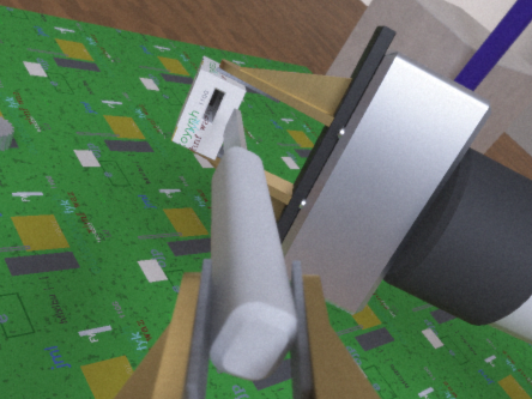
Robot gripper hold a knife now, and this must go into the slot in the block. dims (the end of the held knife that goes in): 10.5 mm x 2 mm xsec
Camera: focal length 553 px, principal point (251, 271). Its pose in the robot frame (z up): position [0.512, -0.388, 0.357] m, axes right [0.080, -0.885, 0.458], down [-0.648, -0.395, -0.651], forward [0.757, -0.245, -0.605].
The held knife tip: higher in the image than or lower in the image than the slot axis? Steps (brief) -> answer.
Leading end at (231, 117), slot at (213, 106)
Gap along the axis ≈ 16.7 mm
Pushed straight in, it lands at (230, 108)
Its miss has a component of 2.2 px toward the bottom of the picture
Scale that way ≈ 2.57 px/mm
Offset = 2.2 / 2.57 = 0.9 mm
So: Lower
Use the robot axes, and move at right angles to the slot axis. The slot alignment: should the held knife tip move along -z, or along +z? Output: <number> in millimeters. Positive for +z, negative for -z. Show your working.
Move right ≈ -6.7 mm, along [0.13, -0.89, 0.45]
Move toward the bottom of the picture ≈ -0.8 mm, along [-0.22, -0.46, -0.86]
z: -6.7 × 0.45 + -0.8 × -0.86 = -2.3 mm
So: -2.3
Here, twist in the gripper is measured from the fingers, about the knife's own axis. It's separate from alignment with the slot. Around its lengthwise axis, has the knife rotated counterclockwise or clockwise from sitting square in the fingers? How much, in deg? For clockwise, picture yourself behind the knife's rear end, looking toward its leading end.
Clockwise, 26°
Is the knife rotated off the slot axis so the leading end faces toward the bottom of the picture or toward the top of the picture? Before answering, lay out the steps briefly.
Leading end at (231, 117)
50 mm back along its center line: (235, 161)
If it were straight, that would be at (234, 154)
The difference has a component of 7.9 px toward the bottom of the picture
At about 3.35 px/mm, that's 7.9 / 3.35 = 2.4 mm
Its rear end leans asin(2.4 / 50) = 3° that way, so its leading end points toward the top of the picture
So: Up
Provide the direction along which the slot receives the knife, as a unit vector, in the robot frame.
[0.97, 0.01, -0.26]
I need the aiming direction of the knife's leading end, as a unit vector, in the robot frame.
[0.97, 0.04, -0.22]
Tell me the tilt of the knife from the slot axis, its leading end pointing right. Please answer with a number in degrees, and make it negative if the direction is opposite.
0
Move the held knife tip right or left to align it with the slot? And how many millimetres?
Left, 6.7 mm
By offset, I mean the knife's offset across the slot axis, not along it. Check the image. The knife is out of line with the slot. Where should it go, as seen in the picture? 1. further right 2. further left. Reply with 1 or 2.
2
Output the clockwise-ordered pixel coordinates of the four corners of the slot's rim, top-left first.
(215, 88), (225, 93), (211, 123), (201, 119)
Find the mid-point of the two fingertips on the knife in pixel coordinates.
(251, 288)
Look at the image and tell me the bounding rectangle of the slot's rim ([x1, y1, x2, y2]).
[201, 88, 225, 123]
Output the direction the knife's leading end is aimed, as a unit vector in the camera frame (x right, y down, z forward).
[-0.06, -0.50, 0.86]
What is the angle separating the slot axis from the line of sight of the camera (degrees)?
11°
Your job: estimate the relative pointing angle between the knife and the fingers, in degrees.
9°
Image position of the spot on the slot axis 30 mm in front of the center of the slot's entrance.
(212, 123)
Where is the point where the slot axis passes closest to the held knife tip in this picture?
(213, 115)
